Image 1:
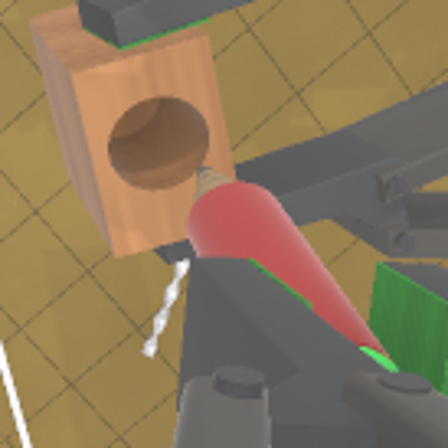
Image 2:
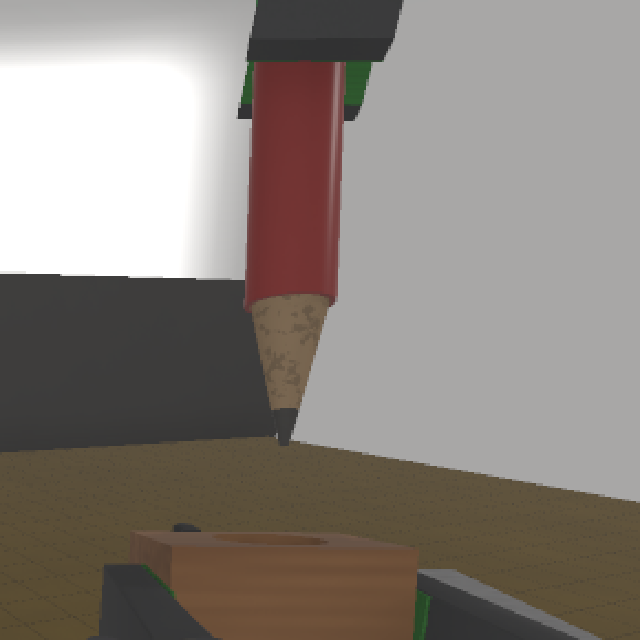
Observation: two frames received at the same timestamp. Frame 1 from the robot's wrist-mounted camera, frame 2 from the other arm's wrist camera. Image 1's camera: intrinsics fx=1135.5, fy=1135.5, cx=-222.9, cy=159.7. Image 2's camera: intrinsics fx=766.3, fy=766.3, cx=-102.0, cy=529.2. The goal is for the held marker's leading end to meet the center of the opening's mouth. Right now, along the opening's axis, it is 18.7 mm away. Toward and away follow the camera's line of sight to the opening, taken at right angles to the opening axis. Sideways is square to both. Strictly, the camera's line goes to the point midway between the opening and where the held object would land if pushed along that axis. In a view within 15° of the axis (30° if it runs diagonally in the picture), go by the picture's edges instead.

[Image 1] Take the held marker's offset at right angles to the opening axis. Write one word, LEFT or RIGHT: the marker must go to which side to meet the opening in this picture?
LEFT
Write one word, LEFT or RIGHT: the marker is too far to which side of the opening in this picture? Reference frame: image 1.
RIGHT
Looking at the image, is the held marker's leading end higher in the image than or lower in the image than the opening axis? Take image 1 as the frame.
Higher
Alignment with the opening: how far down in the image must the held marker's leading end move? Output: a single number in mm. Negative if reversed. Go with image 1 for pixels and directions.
+1.6
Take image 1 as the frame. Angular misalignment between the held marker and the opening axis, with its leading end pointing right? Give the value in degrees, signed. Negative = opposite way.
+6
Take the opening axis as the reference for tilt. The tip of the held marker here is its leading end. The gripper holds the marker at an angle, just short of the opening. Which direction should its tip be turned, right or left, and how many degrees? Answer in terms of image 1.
Left, 6 degrees
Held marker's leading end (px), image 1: (201, 168)
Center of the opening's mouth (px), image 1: (158, 144)
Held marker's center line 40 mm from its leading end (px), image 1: (252, 254)
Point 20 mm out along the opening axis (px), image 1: (187, 178)
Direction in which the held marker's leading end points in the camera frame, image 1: [0.13, -0.35, 0.93]
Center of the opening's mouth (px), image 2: (268, 539)
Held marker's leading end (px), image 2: (284, 445)
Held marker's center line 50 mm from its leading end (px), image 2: (293, 190)
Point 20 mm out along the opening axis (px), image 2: (273, 439)
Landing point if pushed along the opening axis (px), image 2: (278, 540)
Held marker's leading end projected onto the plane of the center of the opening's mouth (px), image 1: (173, 137)
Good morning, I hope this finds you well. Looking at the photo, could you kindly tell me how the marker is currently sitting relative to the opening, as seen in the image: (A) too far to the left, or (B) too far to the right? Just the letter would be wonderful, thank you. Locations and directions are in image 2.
B
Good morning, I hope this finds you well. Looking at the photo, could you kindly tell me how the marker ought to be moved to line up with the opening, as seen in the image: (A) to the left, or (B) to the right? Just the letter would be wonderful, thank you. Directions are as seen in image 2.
A
